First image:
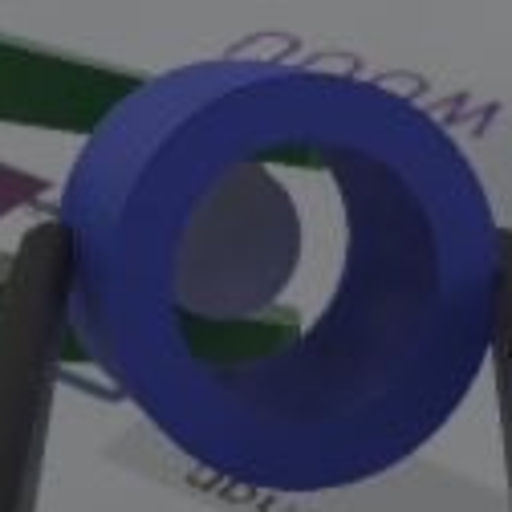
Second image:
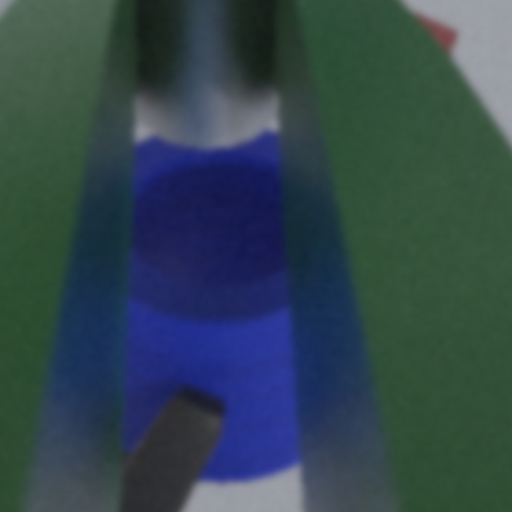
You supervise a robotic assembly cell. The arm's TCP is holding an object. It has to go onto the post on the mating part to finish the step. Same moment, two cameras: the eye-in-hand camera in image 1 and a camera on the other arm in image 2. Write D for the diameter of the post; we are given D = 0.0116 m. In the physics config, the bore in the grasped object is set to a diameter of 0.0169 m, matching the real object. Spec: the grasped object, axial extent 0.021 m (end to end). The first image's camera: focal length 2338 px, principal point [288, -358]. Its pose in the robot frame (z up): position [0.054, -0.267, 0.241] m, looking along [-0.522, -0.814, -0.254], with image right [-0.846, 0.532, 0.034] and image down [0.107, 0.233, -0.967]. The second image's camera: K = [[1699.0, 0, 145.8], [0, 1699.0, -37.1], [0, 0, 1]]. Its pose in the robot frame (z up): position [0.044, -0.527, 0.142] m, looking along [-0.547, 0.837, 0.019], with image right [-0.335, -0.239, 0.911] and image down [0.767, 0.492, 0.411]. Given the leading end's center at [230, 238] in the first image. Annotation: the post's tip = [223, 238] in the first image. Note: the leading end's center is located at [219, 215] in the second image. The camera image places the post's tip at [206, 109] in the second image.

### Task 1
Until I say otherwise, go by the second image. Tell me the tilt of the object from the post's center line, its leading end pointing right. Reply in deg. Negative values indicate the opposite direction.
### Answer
0

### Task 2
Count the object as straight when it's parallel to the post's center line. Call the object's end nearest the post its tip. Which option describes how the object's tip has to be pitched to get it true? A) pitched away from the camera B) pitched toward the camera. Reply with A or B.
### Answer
A

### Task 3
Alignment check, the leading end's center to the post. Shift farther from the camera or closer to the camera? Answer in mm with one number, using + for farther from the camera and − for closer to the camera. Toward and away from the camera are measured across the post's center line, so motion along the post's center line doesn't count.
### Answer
0.4
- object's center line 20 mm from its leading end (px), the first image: [303, 276]
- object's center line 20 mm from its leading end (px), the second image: [221, 365]
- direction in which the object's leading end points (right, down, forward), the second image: [-0.04, -0.80, -0.59]
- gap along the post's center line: 10.7 mm
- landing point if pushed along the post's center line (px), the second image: [218, 111]
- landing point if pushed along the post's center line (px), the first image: [220, 223]

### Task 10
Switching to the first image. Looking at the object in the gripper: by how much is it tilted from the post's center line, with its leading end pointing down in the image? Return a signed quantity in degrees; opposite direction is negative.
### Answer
-1
